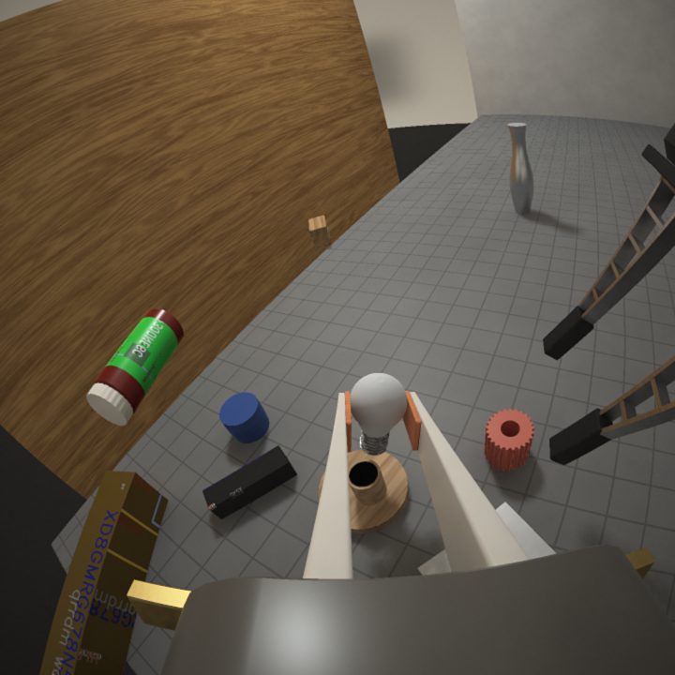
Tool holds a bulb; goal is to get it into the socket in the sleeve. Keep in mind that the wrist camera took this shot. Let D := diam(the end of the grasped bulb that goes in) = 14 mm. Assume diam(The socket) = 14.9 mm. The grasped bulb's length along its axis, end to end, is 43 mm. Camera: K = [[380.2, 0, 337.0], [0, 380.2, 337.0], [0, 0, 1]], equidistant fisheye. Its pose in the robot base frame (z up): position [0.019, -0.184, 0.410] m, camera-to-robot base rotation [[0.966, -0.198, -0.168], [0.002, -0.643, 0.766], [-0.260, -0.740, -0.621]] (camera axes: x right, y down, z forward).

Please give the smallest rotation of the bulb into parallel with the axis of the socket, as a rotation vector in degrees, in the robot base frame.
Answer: [7, -15, 0]

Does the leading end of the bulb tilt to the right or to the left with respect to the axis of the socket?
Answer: left

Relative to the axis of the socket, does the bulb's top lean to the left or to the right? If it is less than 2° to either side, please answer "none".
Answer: right

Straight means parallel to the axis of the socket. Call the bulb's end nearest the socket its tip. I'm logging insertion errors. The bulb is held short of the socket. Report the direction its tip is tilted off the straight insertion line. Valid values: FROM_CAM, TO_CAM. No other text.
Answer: TO_CAM

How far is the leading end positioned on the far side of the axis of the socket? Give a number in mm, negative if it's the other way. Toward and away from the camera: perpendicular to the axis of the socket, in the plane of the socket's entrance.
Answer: 8.3

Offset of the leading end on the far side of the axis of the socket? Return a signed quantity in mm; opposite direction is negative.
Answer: 8.3

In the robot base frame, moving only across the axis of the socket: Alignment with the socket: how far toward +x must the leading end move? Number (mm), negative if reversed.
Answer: -7.6

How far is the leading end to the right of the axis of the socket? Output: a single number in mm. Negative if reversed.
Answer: 10.1

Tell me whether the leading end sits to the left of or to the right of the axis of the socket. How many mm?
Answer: 10.1 mm right

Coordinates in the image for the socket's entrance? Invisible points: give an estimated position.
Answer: (363, 474)

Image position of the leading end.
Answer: (374, 445)

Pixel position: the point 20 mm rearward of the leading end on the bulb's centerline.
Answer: (376, 417)

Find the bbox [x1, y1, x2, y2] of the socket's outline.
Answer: [348, 461, 378, 487]

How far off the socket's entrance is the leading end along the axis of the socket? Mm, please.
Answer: 8.2 mm

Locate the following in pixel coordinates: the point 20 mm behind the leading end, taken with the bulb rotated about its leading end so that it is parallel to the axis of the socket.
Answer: (365, 422)

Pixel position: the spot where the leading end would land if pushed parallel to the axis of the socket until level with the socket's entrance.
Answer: (377, 453)

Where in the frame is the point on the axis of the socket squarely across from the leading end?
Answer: (359, 466)
